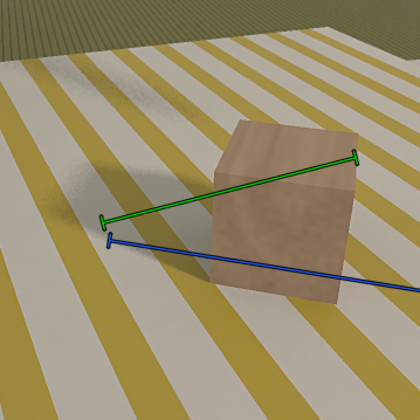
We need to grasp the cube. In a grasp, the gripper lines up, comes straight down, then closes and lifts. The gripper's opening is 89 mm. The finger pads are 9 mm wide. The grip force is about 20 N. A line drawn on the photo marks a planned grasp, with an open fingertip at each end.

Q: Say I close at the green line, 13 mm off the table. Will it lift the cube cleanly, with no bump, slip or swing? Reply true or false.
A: false
